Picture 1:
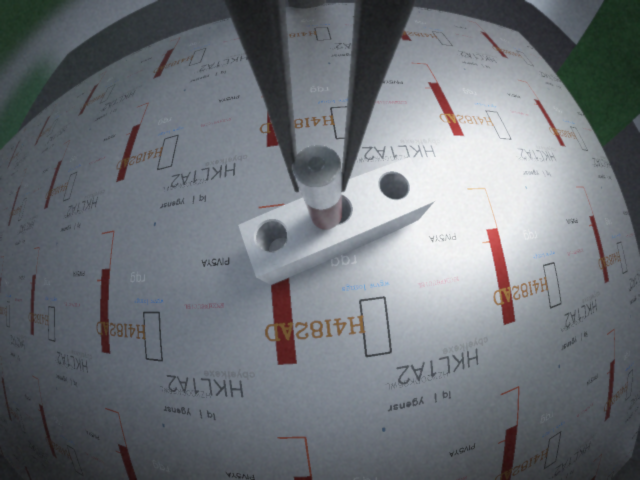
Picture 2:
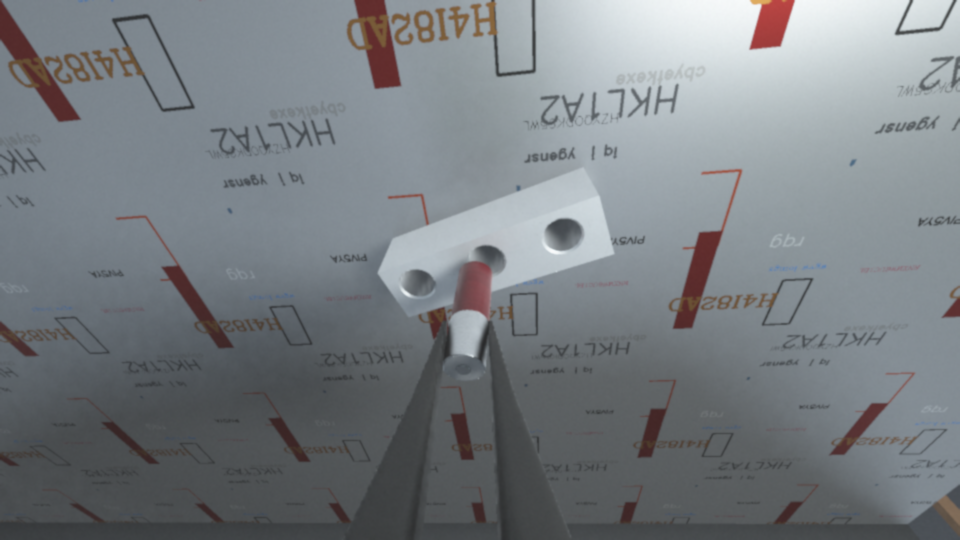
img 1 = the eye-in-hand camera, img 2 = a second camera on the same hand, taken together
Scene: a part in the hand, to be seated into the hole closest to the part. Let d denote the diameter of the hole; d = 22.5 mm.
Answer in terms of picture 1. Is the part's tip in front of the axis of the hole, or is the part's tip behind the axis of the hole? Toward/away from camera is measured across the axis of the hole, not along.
In front

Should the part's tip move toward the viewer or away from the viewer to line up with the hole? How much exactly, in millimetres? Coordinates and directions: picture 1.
6 mm away

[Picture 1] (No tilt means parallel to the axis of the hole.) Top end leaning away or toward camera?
toward

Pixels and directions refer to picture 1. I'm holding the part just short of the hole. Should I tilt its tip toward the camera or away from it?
Toward the camera.

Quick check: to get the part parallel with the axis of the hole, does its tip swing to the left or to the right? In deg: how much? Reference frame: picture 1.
2.4° left
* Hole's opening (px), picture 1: (335, 208)
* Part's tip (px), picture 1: (326, 214)
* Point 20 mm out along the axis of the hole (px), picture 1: (335, 196)
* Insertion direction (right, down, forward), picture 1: [0.04, 0.28, 0.96]
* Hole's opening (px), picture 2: (486, 261)
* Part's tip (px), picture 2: (475, 273)
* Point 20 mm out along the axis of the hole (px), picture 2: (485, 281)
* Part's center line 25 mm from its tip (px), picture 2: (472, 302)
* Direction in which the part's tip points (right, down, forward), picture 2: [0.08, -0.62, 0.78]
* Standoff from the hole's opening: 5 mm
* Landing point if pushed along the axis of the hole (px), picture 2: (476, 269)
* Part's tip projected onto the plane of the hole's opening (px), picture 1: (326, 217)
